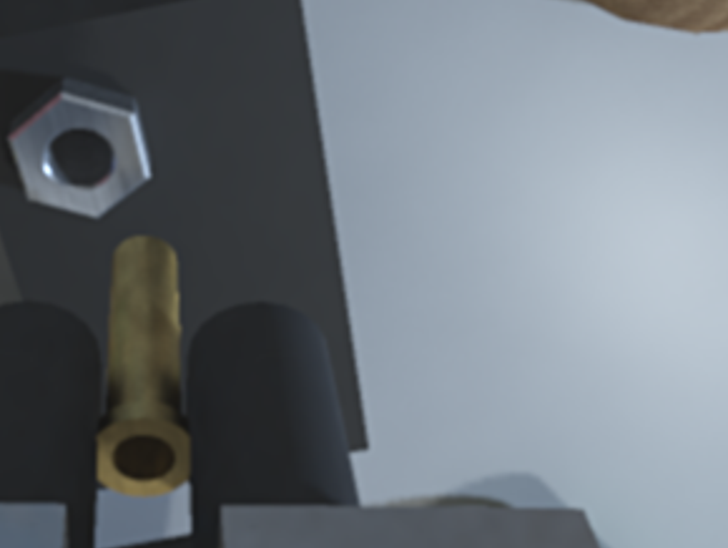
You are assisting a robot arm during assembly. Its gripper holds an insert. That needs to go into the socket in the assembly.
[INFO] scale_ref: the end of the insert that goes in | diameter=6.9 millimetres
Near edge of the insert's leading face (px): (146, 235)
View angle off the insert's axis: 35°
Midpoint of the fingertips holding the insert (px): (143, 378)
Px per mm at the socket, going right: 9.2
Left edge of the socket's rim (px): (45, 157)
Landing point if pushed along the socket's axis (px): (144, 226)
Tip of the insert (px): (144, 262)
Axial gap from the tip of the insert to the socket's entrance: 7.0 mm
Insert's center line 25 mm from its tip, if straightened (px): (143, 425)
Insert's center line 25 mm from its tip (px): (143, 425)
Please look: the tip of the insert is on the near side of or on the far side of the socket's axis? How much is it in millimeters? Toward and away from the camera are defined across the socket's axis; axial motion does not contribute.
Far side, 8.3 mm
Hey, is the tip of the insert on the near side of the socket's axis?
No
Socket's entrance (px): (79, 159)
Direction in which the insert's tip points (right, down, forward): [0.01, -0.53, 0.85]
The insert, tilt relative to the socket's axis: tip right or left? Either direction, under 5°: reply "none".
none
